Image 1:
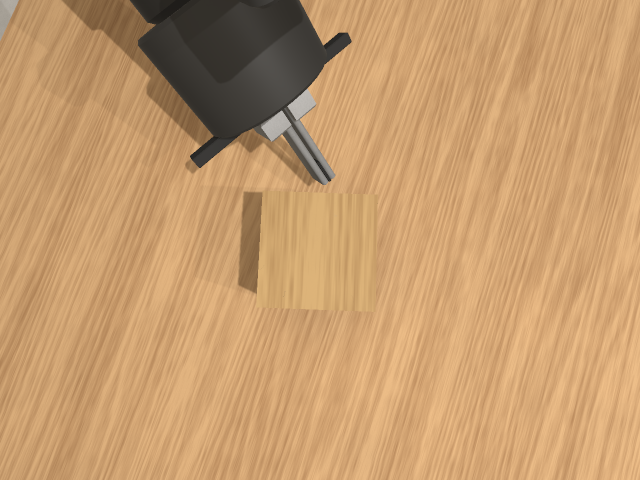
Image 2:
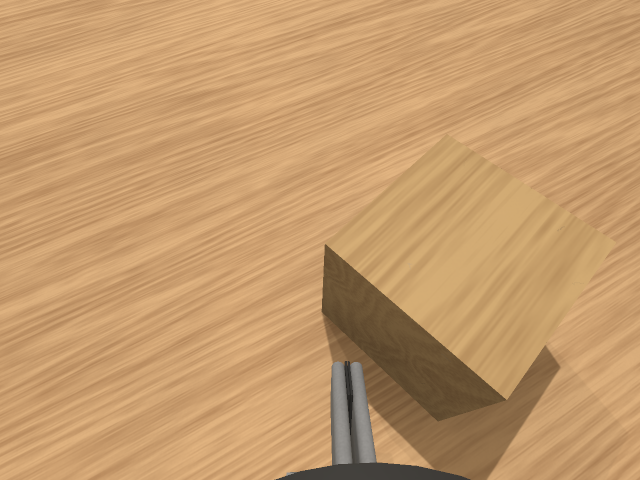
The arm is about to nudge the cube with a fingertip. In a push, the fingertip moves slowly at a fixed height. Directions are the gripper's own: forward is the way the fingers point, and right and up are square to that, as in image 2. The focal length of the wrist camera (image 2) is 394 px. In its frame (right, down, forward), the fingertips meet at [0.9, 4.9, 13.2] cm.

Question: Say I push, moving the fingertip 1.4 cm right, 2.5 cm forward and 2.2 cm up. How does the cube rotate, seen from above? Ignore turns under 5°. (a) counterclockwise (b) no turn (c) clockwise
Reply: c

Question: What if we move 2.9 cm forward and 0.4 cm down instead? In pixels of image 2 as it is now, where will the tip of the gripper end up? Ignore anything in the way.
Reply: [341, 344]

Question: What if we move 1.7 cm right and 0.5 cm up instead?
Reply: [398, 372]

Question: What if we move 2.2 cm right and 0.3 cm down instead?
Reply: [409, 393]
